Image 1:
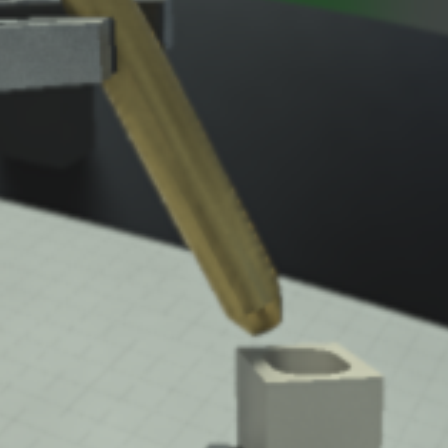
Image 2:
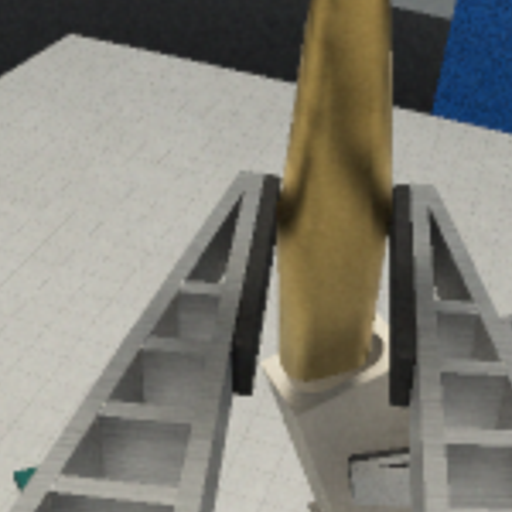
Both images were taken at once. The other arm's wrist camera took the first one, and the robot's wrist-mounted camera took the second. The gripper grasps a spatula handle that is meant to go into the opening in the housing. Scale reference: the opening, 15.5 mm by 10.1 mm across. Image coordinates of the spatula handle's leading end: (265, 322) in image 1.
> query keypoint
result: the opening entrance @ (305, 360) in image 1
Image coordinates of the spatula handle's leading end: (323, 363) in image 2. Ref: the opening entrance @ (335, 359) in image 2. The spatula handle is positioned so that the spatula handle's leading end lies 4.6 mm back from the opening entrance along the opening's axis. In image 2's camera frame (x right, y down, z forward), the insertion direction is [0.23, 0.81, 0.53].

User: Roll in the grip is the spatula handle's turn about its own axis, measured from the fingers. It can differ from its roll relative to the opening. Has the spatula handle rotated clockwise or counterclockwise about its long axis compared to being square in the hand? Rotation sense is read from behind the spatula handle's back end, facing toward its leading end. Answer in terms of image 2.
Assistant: Counterclockwise
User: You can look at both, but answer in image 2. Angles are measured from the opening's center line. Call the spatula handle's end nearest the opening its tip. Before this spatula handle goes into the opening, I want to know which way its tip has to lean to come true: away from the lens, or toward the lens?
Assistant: Toward the lens
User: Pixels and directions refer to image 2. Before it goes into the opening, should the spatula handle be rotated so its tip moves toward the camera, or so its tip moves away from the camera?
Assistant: It should be rotated so its tip moves toward the camera.
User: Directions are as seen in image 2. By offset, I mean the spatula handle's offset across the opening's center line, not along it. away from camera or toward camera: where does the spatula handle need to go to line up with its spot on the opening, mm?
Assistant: away from camera, 5.0 mm
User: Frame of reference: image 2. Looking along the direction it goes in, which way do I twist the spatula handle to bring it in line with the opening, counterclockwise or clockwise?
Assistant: Twist it 10° counterclockwise.
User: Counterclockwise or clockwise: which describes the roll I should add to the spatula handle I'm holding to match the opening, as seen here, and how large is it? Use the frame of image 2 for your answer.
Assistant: Counterclockwise, 10°.
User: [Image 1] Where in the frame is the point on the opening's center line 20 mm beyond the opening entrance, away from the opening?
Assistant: (306, 202)
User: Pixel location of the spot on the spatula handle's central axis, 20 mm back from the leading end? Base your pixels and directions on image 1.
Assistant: (194, 184)
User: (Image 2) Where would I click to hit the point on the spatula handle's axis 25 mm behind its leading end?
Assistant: (329, 281)
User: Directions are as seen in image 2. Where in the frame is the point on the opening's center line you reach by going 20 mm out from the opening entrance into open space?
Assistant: (302, 258)
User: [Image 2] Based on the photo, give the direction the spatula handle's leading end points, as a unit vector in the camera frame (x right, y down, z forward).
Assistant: [-0.04, 0.56, 0.83]
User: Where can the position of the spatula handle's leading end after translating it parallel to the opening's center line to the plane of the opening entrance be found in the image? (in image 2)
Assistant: (331, 385)
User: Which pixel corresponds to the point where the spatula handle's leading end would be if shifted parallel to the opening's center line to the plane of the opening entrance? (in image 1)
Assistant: (265, 357)
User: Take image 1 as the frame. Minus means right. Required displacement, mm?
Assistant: -5.0 mm
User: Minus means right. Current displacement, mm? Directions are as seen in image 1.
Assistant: 5.0 mm
